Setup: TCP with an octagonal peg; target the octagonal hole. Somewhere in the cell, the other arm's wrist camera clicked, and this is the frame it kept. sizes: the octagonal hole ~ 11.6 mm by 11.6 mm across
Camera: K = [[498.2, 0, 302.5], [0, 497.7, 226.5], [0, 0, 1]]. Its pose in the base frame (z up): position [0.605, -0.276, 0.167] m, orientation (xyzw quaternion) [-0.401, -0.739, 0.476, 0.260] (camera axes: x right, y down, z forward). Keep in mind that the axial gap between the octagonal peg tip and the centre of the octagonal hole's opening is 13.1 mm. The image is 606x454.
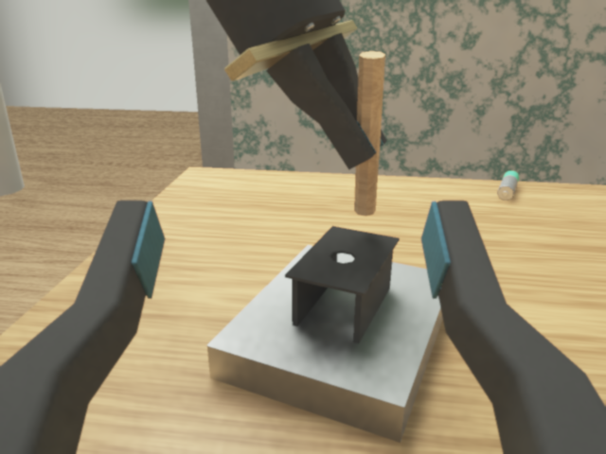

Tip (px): (364, 210)
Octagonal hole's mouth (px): (342, 256)
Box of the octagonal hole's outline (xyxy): [330, 251, 354, 262]
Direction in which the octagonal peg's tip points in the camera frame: [0.03, 0.83, 0.56]
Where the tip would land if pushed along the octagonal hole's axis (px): (363, 232)
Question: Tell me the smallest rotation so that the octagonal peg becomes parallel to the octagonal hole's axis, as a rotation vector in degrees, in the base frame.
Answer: [4, -9, 0]
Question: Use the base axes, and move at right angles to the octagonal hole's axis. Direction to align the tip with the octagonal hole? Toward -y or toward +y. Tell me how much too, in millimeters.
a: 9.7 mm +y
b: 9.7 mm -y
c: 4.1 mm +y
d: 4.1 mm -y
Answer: c
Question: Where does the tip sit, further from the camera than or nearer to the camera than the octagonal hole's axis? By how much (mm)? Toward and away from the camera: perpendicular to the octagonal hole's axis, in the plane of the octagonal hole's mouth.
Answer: Further, 30.3 mm
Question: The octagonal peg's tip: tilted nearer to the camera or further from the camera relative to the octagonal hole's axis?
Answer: Further
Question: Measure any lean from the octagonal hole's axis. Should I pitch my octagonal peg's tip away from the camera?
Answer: No.
